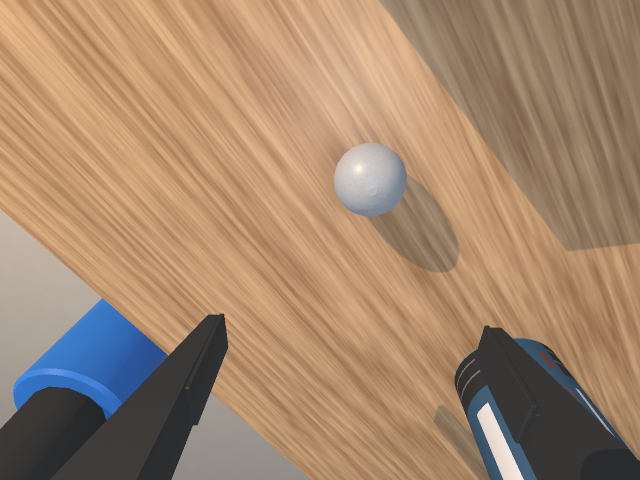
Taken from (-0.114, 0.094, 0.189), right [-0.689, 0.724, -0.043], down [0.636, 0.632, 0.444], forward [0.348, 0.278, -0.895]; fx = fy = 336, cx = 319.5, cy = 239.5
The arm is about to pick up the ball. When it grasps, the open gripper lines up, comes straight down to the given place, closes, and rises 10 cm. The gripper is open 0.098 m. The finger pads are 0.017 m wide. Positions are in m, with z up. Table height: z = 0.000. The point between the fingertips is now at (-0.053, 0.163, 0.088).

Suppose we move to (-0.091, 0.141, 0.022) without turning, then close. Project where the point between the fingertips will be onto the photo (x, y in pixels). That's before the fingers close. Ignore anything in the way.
(370, 181)

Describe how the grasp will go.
It's held firmly, and lifts cleanly.

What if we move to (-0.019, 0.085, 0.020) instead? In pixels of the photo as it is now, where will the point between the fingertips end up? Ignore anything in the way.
(200, 202)

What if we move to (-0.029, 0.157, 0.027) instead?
(309, 278)
